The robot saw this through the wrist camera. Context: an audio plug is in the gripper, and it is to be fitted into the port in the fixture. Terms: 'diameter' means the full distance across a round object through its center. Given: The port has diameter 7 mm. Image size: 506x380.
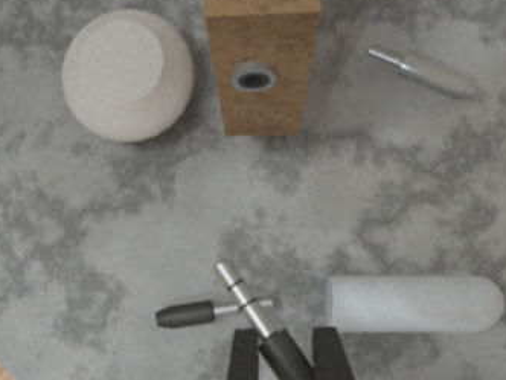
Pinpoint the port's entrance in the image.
[254, 80]

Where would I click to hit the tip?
[219, 262]

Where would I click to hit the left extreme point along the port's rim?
[243, 81]

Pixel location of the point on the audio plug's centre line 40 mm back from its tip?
[289, 363]

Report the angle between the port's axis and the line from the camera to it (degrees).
63 degrees

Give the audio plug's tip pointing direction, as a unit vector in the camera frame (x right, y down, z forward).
[-0.55, -0.82, 0.14]

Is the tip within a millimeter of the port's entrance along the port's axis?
no

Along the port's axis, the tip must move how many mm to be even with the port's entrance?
62 mm

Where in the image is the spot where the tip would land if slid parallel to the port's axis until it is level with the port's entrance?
[216, 78]

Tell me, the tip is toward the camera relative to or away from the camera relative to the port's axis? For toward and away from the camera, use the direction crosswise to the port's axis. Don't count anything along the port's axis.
toward

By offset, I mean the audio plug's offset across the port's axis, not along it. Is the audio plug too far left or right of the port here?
left

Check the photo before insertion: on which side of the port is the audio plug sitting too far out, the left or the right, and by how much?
The left, 13 mm

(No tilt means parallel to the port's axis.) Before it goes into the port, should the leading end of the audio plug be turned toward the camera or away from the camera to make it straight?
toward

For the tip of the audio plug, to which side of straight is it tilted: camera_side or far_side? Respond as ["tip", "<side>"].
["tip", "far_side"]

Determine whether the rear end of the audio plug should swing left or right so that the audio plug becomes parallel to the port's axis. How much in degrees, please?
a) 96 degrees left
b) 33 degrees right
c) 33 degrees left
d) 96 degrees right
c

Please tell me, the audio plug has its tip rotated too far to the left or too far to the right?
Too far to the left.
